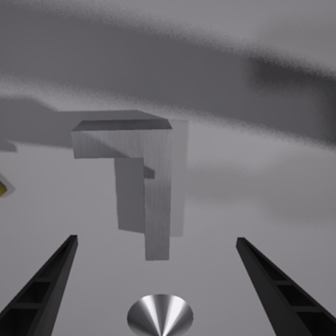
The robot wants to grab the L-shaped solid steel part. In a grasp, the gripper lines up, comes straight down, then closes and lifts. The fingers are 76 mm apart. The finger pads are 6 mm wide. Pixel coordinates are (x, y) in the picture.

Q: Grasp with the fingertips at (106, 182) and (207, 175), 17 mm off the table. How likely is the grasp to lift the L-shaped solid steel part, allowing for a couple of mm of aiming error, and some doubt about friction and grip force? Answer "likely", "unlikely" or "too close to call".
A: likely
